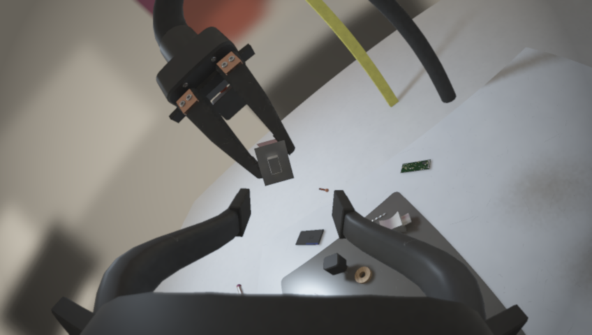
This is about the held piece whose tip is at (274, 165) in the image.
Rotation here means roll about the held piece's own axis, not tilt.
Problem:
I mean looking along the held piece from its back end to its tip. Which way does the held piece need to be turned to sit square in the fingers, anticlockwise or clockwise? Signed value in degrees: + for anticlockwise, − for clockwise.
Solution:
-26

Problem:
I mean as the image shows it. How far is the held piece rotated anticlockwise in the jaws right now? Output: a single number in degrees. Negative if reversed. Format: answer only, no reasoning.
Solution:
-26

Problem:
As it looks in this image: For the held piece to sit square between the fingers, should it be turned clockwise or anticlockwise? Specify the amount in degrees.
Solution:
anticlockwise, 26°

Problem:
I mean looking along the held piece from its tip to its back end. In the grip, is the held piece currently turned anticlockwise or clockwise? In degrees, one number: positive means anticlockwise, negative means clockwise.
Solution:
-26
